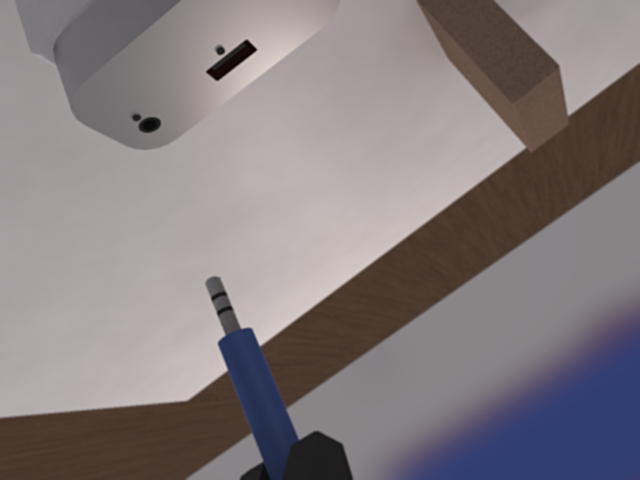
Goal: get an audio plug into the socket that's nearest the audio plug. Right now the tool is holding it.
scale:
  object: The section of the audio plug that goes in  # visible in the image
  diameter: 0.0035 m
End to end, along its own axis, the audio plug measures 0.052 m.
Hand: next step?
It's lined up and straight, so push it straight in.
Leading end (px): [211, 279]
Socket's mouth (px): [149, 124]
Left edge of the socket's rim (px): [142, 127]
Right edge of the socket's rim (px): [157, 122]
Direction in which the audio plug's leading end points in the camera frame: [-0.42, -0.82, 0.38]

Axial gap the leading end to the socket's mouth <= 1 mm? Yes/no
No
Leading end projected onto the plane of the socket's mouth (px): [149, 124]
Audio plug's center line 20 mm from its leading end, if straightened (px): [245, 363]
